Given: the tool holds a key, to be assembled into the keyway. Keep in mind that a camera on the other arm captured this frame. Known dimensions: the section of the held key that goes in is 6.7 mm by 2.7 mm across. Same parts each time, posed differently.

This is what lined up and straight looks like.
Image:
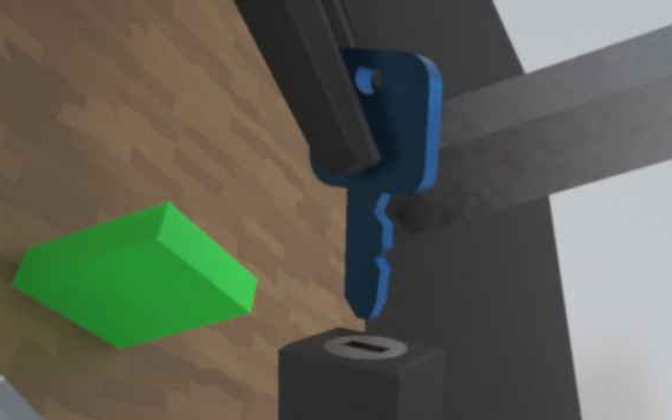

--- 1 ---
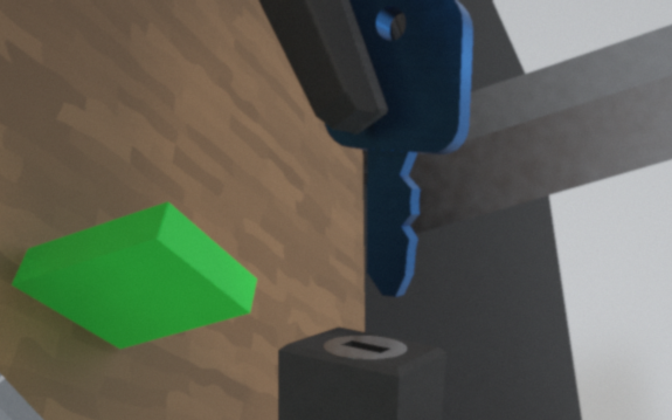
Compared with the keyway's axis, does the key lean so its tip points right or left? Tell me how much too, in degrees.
Right, 2°
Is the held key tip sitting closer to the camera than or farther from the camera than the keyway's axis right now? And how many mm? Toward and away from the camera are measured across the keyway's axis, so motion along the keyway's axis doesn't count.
Closer, 10.3 mm
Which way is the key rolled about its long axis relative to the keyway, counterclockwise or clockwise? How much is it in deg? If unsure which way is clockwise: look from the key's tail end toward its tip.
Counterclockwise, 5°
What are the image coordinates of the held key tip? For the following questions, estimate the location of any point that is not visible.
[393, 295]
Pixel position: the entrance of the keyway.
[366, 347]
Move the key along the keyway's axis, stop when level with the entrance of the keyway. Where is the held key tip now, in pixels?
[389, 368]

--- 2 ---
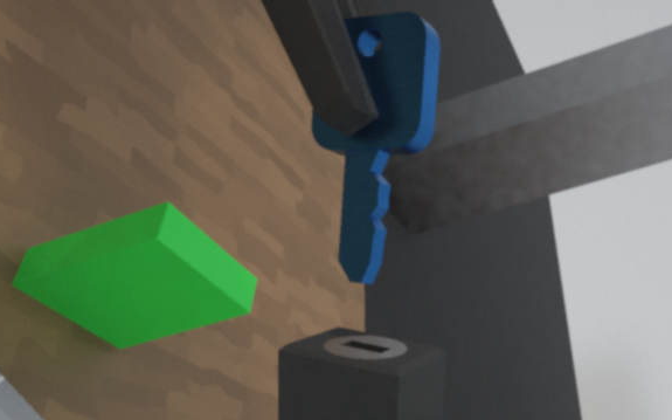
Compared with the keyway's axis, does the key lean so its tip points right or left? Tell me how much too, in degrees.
Left, 2°
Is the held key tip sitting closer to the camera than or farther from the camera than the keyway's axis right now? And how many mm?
Closer, 2.8 mm
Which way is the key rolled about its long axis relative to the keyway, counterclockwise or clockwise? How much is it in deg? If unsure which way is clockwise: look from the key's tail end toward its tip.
Clockwise, 4°
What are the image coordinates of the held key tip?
[360, 283]
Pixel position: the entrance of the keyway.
[366, 347]
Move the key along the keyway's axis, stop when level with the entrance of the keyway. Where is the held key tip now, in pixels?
[358, 351]

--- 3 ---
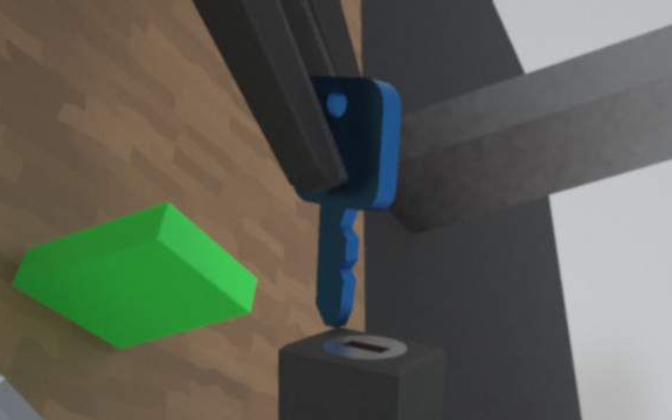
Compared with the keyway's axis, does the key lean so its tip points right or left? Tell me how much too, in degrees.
Left, 1°
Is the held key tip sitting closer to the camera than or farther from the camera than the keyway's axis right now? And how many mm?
Farther, 7.2 mm
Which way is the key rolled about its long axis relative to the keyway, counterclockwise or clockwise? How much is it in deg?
Clockwise, 13°
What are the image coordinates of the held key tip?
[335, 325]
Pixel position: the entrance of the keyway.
[366, 347]
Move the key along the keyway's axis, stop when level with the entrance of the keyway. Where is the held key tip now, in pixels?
[335, 333]
